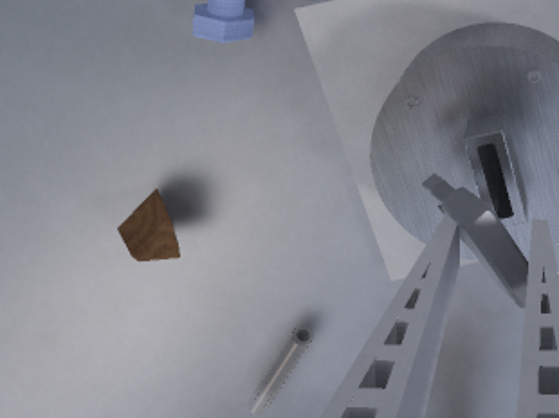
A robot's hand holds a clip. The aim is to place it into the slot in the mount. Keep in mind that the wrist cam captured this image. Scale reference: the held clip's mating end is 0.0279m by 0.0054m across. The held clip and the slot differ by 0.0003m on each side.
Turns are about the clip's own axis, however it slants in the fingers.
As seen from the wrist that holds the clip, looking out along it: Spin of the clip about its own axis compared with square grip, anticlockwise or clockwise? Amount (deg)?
Anticlockwise, 36°

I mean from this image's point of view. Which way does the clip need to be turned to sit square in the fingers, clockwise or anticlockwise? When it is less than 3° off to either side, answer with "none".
Clockwise

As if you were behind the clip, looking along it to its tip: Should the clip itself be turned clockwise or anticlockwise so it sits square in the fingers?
Clockwise
